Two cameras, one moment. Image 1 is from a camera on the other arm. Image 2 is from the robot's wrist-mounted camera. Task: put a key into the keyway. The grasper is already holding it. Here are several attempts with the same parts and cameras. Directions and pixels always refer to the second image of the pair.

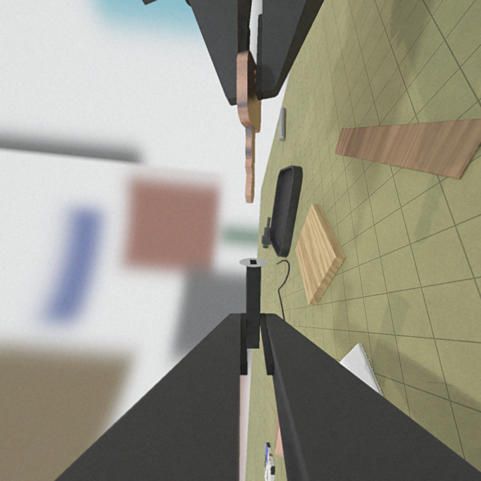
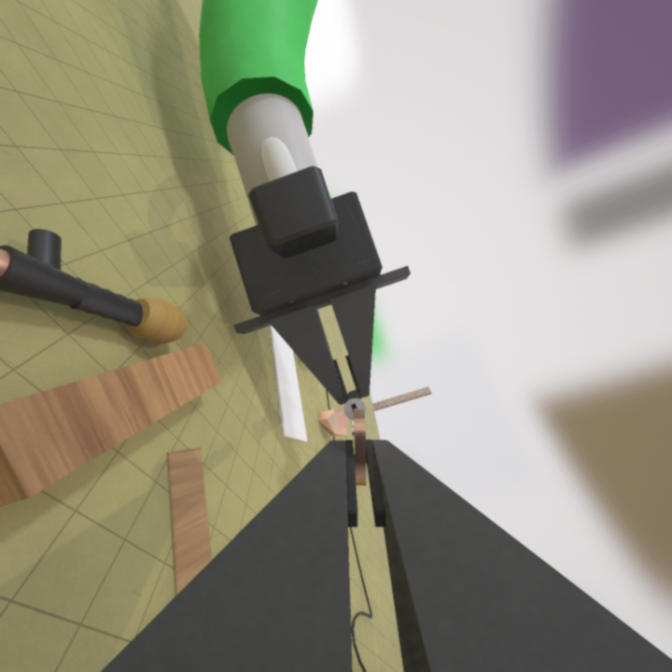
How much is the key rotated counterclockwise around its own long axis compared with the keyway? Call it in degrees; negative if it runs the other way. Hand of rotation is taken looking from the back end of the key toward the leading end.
-18

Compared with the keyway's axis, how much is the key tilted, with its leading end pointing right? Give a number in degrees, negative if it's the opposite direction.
0

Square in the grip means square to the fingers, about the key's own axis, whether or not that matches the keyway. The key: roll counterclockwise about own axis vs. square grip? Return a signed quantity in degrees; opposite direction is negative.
0

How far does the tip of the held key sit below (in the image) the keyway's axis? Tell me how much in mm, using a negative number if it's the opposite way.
-2

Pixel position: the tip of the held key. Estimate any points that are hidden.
(357, 416)

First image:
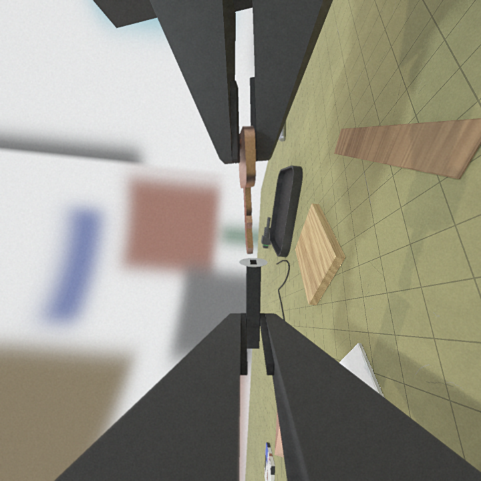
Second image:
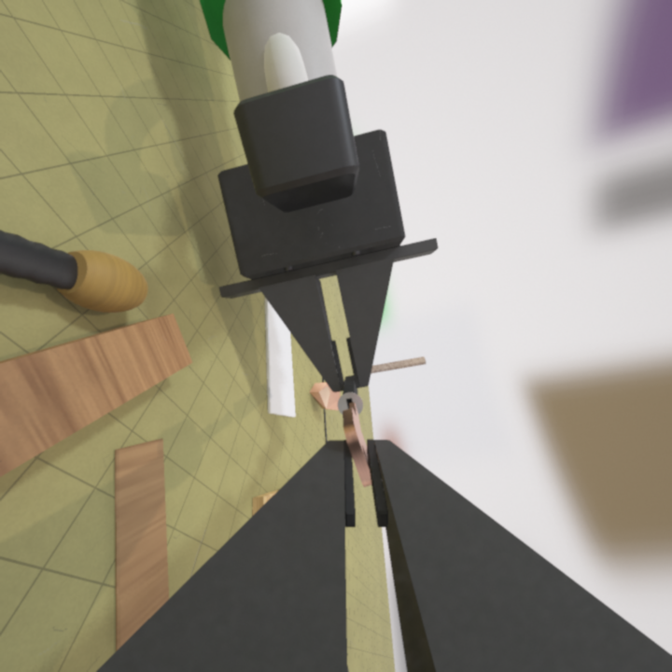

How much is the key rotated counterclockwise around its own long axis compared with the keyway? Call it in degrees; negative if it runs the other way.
+7

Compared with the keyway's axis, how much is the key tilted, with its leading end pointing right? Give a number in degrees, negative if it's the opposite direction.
-3

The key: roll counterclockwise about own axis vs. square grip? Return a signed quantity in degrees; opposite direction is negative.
+18

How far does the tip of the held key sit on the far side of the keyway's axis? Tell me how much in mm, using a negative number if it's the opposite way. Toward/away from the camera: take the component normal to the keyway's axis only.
-1

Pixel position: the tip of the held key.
(353, 406)

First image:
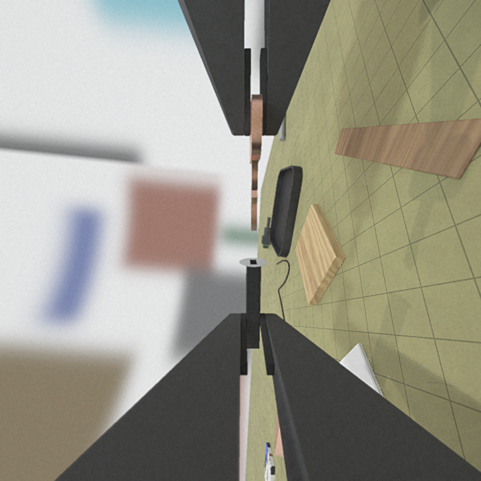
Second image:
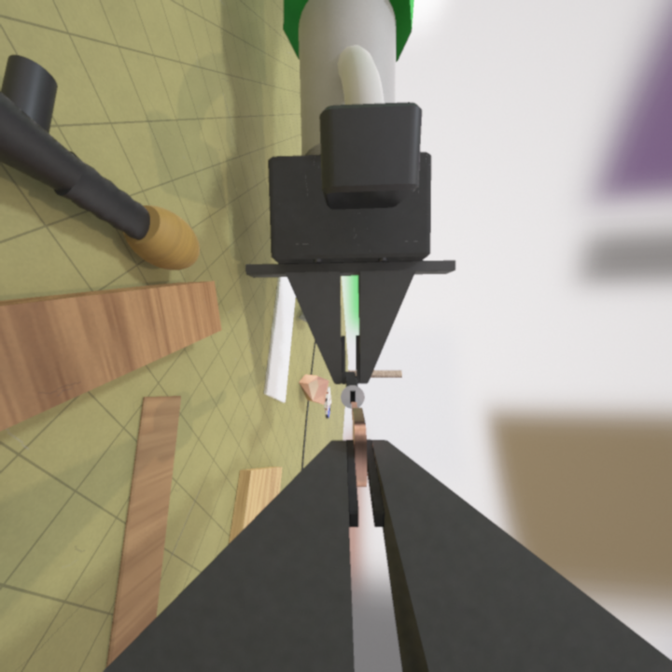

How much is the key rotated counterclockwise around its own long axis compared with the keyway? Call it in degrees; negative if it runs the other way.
0

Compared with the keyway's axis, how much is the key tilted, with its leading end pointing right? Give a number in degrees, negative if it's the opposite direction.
0

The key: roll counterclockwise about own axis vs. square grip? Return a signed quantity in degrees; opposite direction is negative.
0

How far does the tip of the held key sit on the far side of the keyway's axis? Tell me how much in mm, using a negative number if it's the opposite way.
0

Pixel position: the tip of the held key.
(353, 406)

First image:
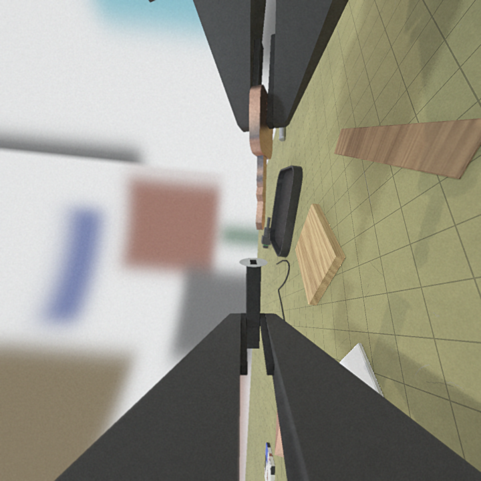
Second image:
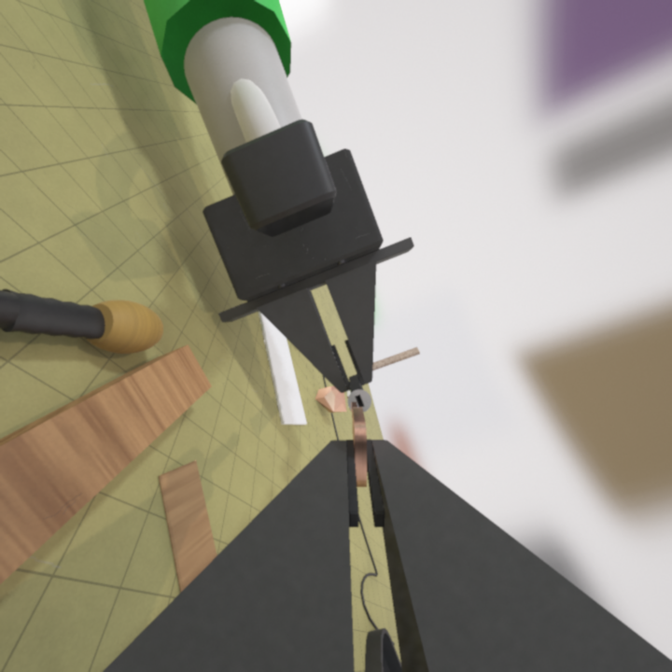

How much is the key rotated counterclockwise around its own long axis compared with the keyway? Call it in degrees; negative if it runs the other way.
-20

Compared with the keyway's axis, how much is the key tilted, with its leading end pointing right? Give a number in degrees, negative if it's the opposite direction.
0

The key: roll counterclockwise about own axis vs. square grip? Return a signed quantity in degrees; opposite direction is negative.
0

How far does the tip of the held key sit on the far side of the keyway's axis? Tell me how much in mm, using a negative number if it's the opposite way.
-3

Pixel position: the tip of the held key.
(354, 405)

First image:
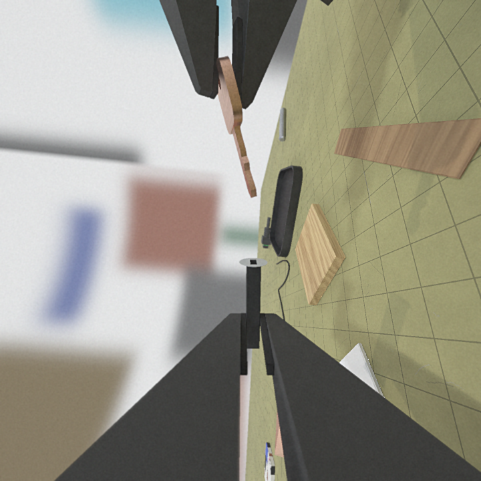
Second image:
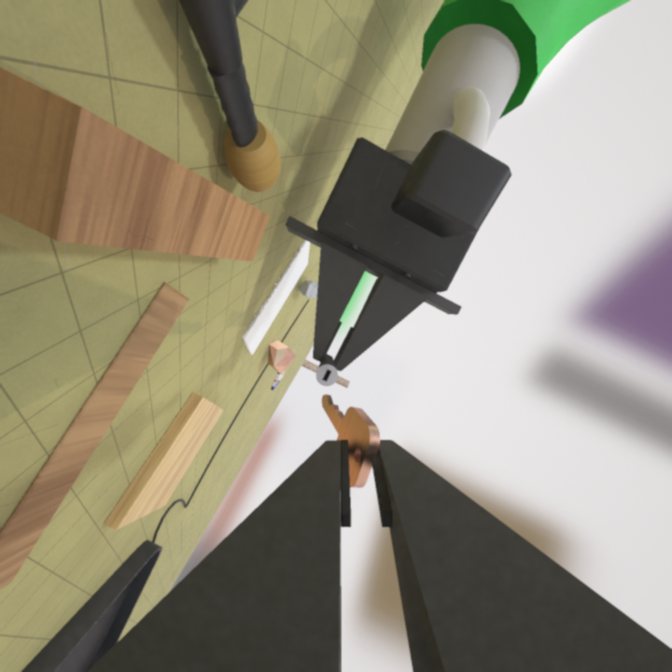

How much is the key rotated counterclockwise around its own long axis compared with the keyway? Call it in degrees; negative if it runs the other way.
+10

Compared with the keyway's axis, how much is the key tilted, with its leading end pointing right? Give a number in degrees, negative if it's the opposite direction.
-14

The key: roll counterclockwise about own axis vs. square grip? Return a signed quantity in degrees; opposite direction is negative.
-19

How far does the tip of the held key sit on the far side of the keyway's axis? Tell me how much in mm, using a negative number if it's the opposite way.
+3

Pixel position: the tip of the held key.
(324, 397)
